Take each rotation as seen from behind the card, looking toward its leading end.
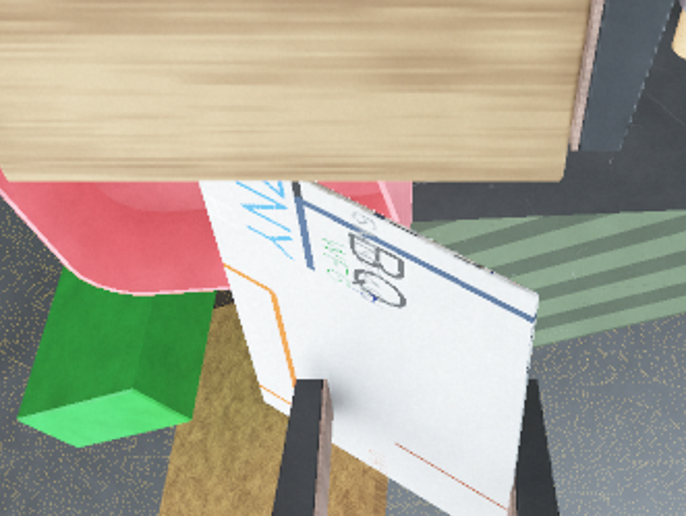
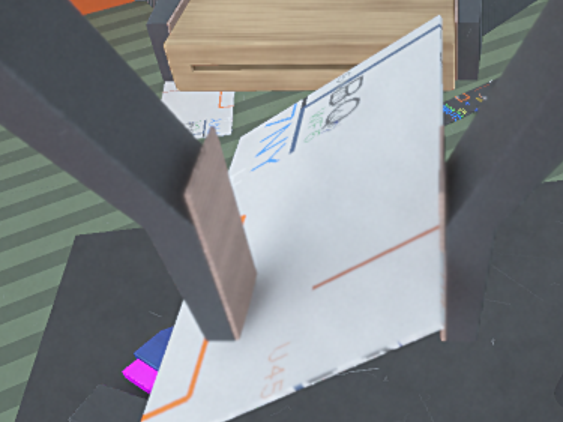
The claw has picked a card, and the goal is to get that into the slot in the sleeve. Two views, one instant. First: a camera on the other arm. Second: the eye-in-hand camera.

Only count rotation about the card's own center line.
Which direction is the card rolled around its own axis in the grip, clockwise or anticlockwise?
anticlockwise
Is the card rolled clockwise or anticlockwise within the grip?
anticlockwise
